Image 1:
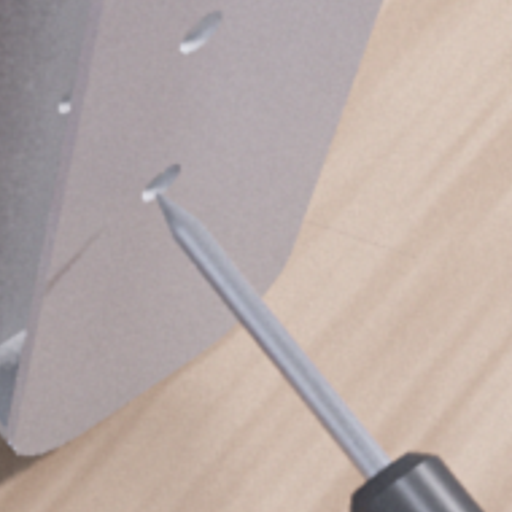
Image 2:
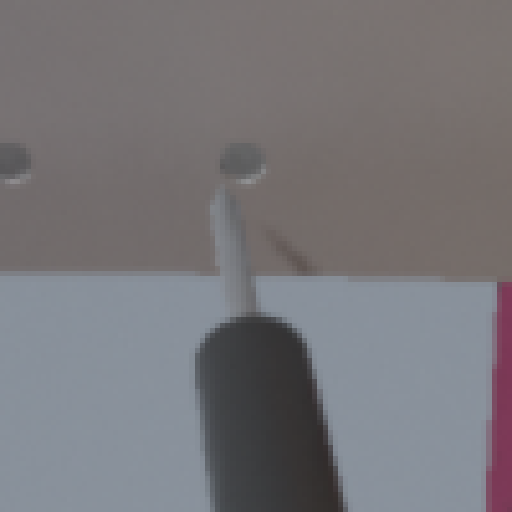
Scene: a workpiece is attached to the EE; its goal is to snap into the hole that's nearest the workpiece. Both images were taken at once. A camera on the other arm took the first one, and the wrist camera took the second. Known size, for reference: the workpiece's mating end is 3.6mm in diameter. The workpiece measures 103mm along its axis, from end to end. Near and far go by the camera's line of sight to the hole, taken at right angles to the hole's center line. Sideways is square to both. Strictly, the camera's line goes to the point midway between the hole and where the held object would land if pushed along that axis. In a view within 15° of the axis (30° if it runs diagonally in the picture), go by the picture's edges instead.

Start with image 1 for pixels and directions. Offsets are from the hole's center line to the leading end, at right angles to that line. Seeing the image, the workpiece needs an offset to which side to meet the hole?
The right
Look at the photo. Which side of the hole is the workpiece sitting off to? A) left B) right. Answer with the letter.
A
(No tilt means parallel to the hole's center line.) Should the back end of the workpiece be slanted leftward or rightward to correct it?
It should be slanted rightward.
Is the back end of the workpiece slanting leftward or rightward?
It slants leftward.
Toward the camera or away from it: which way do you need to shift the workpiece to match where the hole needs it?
Away
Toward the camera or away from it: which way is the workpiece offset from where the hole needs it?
Toward
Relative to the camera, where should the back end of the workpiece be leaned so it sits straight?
Toward the camera
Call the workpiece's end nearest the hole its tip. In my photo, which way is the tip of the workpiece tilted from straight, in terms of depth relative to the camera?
Toward the camera
